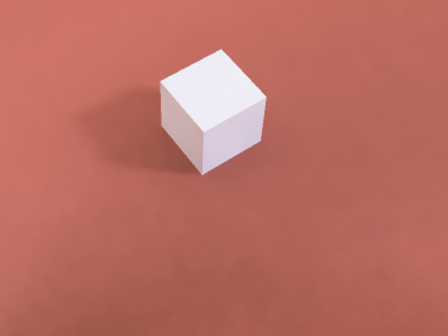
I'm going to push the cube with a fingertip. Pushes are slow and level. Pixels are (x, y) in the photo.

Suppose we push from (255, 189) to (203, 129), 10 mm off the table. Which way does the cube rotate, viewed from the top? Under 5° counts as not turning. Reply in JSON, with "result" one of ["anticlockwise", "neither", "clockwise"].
{"result": "clockwise"}
